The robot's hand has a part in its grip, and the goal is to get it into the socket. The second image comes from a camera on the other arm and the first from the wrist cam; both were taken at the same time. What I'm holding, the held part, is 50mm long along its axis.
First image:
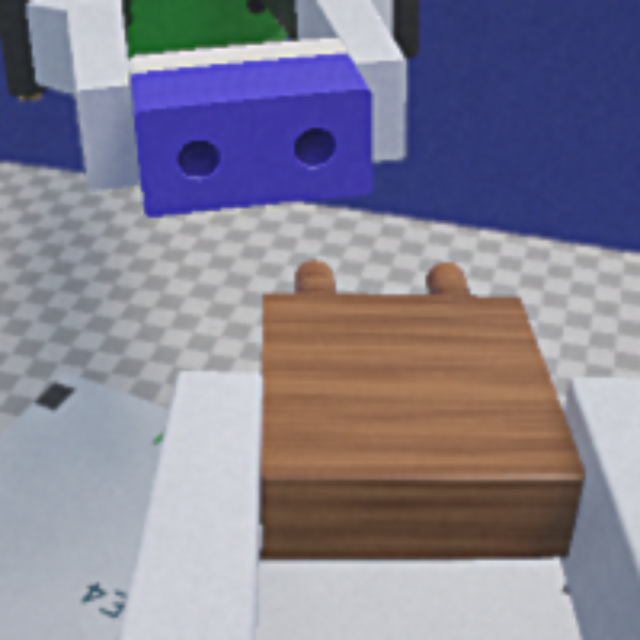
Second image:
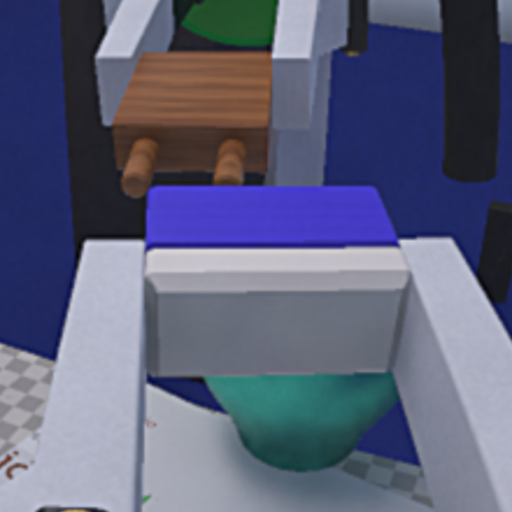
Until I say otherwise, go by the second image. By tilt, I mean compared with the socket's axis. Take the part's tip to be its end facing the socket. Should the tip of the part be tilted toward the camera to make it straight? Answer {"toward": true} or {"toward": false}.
{"toward": true}

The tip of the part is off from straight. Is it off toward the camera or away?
away

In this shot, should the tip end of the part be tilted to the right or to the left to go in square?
It should be tilted to the right.

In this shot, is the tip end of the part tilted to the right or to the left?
It's tilted to the left.

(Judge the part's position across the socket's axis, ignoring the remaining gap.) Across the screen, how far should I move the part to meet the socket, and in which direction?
13 mm to the right

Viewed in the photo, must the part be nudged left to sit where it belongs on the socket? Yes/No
No

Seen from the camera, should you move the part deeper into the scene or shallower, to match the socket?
Shallower
